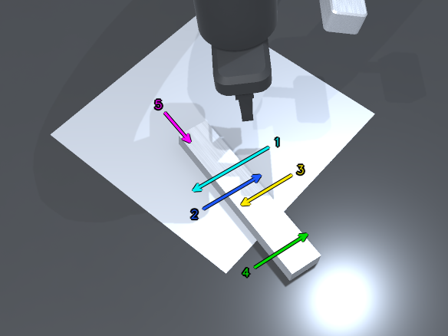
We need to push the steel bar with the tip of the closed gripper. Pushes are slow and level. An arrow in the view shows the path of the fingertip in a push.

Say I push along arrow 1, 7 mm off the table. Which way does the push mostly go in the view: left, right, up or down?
left

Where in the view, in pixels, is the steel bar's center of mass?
(245, 196)

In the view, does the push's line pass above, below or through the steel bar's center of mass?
Above it

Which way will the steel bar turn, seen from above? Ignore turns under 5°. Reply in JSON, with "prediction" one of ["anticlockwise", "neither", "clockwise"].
{"prediction": "anticlockwise"}
